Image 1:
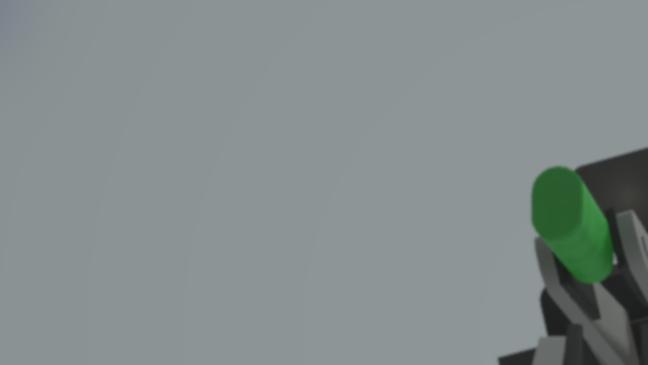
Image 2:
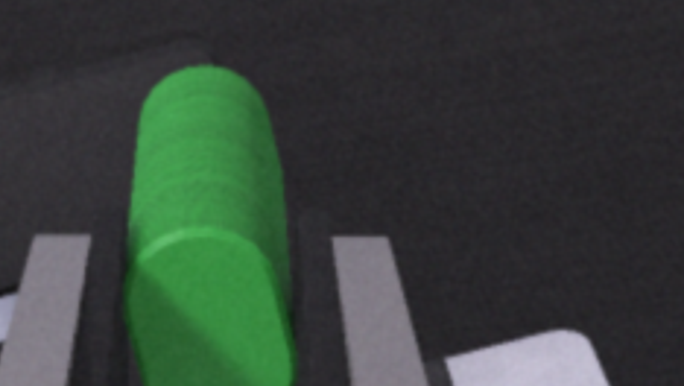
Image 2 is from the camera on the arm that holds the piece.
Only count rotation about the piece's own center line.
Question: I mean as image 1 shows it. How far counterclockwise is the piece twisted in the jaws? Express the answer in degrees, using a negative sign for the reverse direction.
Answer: -14

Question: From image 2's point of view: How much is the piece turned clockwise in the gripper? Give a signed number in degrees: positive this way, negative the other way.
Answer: -14
